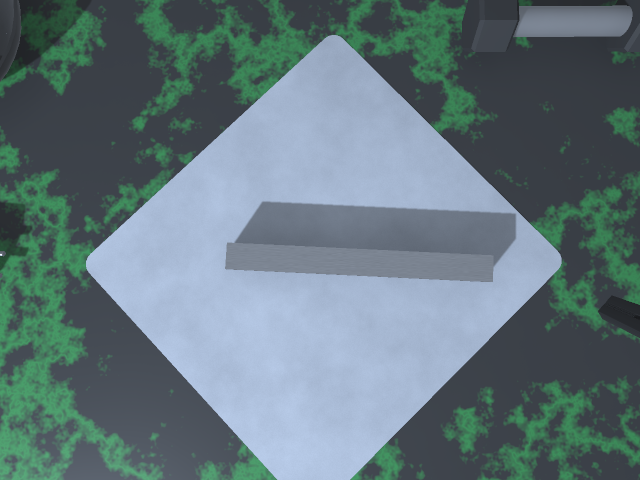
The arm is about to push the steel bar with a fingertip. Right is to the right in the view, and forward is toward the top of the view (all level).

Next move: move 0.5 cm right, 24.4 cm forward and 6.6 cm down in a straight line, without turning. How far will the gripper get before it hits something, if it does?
About 23.2 cm
